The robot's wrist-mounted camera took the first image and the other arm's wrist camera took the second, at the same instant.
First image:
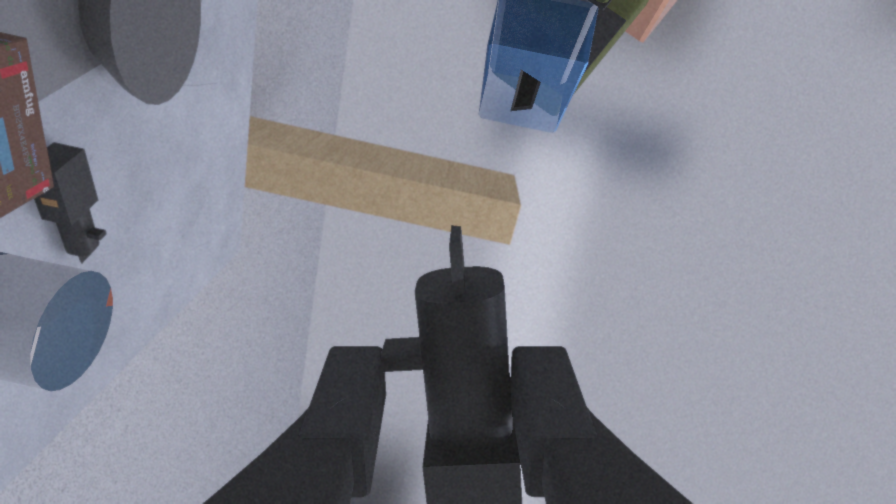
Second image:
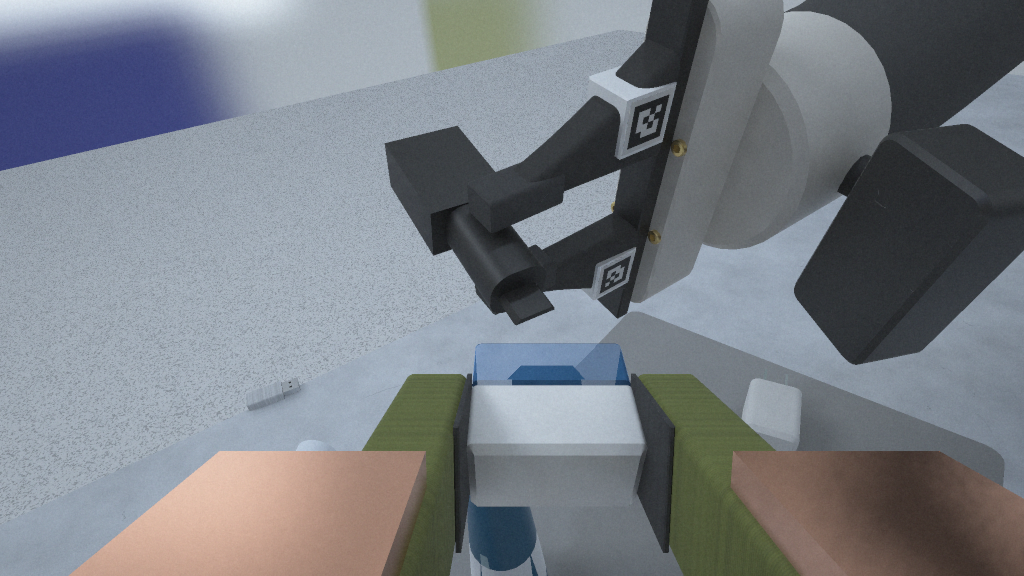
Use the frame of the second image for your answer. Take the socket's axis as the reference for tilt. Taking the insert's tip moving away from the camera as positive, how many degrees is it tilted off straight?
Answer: 21°

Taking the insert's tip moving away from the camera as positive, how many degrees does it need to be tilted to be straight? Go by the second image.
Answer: -21°

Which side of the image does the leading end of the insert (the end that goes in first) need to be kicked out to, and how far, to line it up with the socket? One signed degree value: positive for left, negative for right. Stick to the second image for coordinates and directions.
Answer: 27°

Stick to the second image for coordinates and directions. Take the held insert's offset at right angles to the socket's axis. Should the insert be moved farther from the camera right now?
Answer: No

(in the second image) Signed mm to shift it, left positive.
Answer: -1 mm
